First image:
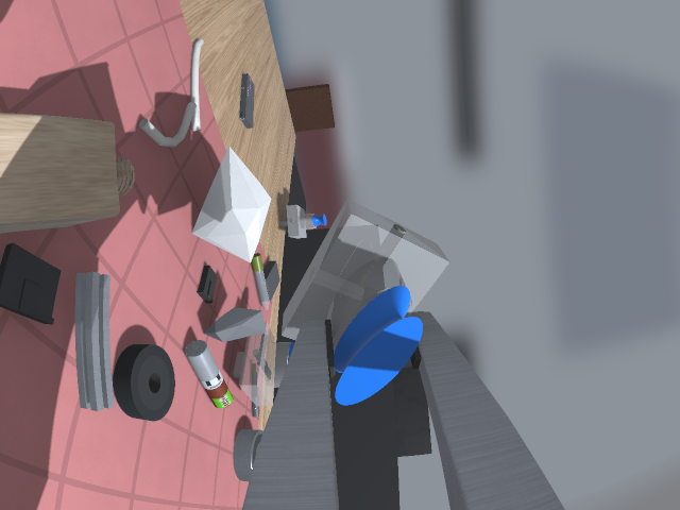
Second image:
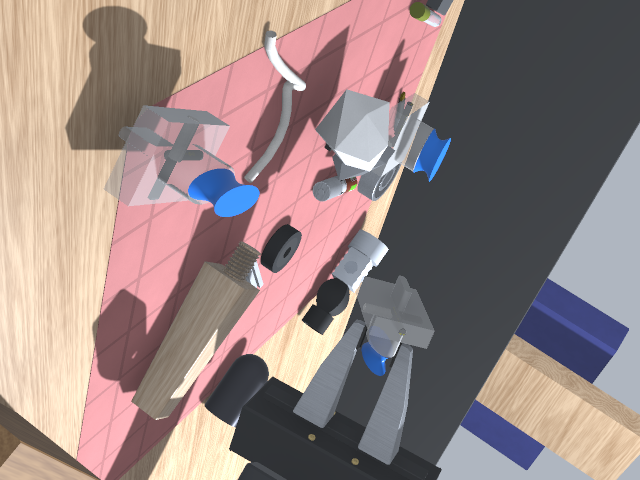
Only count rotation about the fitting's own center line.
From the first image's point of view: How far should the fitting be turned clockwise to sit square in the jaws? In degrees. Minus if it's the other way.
-30.6
